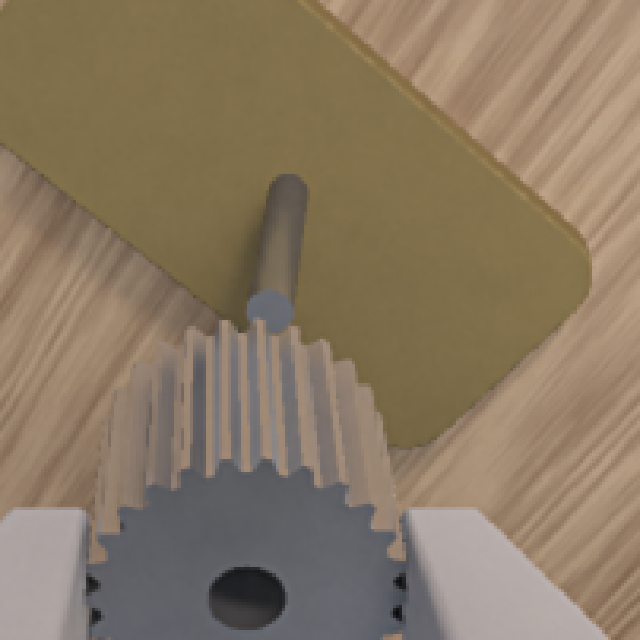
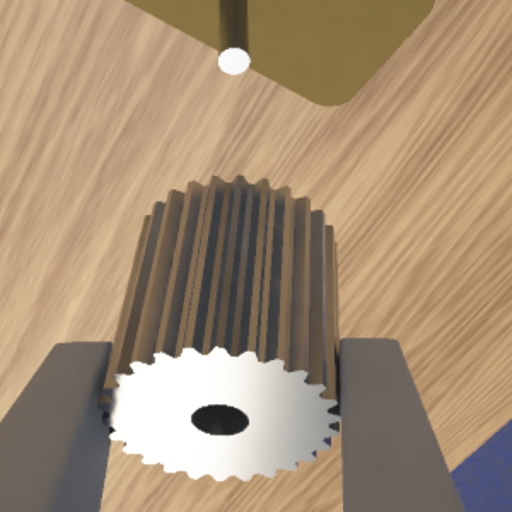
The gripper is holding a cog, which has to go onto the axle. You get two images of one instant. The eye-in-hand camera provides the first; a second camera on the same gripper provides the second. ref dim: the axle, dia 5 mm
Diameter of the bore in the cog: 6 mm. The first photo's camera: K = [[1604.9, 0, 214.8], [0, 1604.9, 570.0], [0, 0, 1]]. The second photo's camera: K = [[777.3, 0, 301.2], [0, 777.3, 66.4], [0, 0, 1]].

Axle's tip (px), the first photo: (269, 311)
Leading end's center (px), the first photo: (242, 447)
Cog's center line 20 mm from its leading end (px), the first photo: (246, 576)
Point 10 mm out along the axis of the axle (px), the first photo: (262, 355)
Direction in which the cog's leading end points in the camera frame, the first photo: [0.00, -0.56, 0.83]
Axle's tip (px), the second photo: (234, 61)
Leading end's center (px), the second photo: (238, 246)
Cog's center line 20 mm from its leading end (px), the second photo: (222, 393)
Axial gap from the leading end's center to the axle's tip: 35.5 mm
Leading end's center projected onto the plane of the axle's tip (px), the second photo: (236, 82)
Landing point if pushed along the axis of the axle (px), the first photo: (270, 276)
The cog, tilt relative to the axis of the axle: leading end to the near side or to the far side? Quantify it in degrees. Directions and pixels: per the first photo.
Far side, 1°
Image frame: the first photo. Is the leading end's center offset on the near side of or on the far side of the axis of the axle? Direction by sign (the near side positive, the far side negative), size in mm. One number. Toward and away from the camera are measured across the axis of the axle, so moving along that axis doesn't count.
4.1
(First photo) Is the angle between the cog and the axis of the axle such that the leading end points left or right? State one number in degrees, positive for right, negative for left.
-5
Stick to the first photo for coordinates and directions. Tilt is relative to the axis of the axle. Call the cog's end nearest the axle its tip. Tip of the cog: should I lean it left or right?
Right.
